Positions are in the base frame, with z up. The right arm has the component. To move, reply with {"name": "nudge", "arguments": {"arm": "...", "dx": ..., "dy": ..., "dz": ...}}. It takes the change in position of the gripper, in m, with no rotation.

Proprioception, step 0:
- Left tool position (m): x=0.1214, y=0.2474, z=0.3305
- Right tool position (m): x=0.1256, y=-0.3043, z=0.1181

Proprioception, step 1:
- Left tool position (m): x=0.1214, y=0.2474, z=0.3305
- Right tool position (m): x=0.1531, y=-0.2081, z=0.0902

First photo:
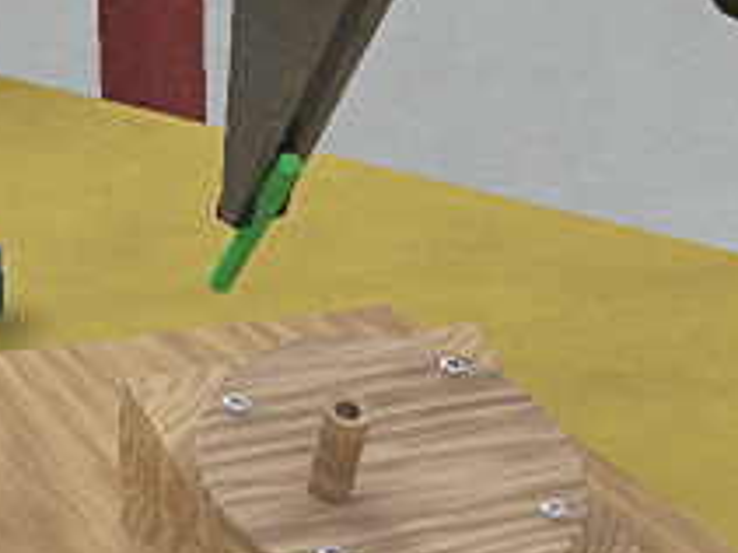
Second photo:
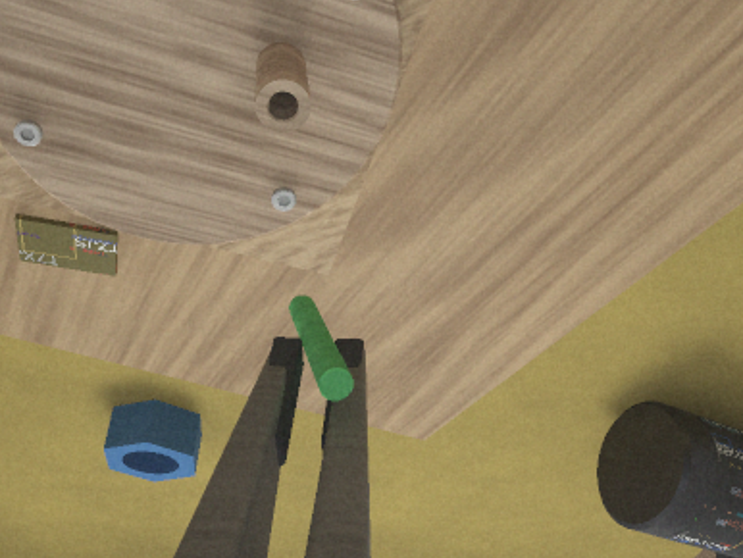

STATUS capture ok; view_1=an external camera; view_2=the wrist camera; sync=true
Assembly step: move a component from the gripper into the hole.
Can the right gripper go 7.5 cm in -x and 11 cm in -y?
{"name": "nudge", "arguments": {"arm": "right", "dx": -0.0750, "dy": -0.1100, "dz": 0.0000}}
